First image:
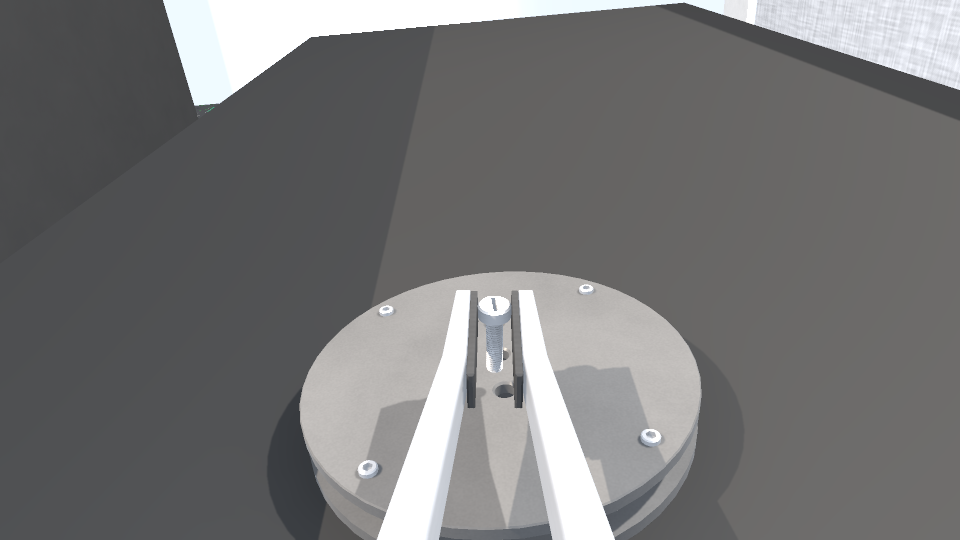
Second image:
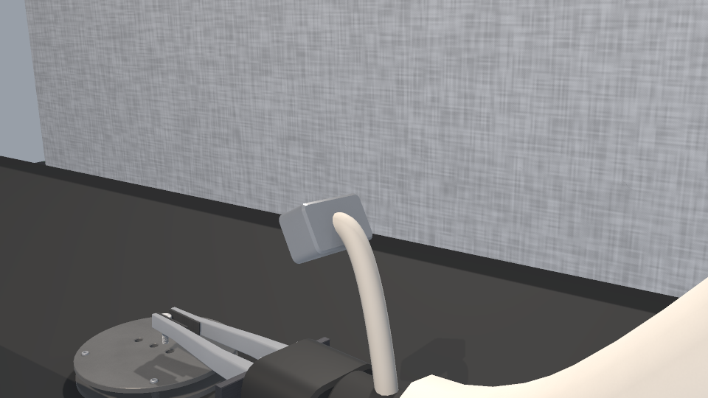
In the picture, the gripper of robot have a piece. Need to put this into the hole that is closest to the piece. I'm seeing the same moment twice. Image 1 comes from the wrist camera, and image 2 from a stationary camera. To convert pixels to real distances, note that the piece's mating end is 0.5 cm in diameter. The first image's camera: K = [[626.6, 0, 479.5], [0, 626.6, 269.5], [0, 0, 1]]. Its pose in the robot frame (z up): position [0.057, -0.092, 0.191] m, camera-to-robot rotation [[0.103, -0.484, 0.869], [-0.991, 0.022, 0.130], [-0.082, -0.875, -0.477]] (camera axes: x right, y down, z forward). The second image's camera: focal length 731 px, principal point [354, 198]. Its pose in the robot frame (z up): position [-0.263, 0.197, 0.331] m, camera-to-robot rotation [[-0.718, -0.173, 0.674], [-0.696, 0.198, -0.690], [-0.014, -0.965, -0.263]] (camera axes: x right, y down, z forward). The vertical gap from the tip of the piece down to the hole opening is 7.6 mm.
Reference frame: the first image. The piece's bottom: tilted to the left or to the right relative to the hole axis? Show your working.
Bottom at [494, 367]
20 mm back along its center line: [494, 313]
If it were straight, that would be at [489, 311]
The difference has a component of 4.5 px to the right
At about 3.51 px/mm, that's 4.5 / 3.51 = 1.3 mm
Its top leans asin(1.3 / 20) = 4° that way, so its bottom points to the left
=> Left
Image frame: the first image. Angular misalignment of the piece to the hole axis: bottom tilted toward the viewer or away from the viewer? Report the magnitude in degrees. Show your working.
Bottom at [494, 367]
20 mm back along its center line: [494, 313]
If it were straight, that would be at [489, 311]
The difference has a component of 1.9 px toward the viewer
At about 1.89 px/mm, that's 1.9 / 1.89 = 1.0 mm
Its top leans asin(1.0 / 20) = 3° that way, so its bottom points away from the viewer
=> 3° away
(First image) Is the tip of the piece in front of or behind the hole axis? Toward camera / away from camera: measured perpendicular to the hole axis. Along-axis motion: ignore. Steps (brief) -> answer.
The first image: bottom at [494, 367], hole at [505, 389]
The second image: bottom at [165, 342], hole at [169, 351]
Let g be the gap along the axis, d the offset away from the first image's camera, and s the offset to the right in the first image
s ≈ -2.6 mm
In the first image it looks 6.6 mm out along the axis: 0.77 g + 0.64 d + 0.01 s = 6.6
In the second image it looks -2.7 mm across the axis (right is positive): -0.61 d + 0.79 s = -2.7
Solving: g = 7.7 mm, d = 1.1 mm
=> Behind
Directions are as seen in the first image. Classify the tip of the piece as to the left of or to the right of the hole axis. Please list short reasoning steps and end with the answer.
Bottom at [494, 367], hole at [505, 389]
Gap along the axis ≈ 7.6 mm
Pushed straight in, it lands at [496, 387]
Its miss has a component of 8.4 px to the left
Scale that way ≈ 3.27 px/mm
Offset = 8.4 / 3.27 = 2.6 mm
=> Left
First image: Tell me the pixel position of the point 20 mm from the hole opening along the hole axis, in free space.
[500, 335]
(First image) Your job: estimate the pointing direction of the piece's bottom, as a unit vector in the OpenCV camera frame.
[0.02, 0.85, 0.52]
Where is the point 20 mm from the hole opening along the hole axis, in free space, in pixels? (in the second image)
[167, 327]
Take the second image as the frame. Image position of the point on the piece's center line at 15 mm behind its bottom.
[165, 325]
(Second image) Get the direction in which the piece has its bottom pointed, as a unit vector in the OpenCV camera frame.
[-0.07, 0.97, 0.24]
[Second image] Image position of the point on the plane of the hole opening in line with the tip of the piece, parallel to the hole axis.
[166, 351]
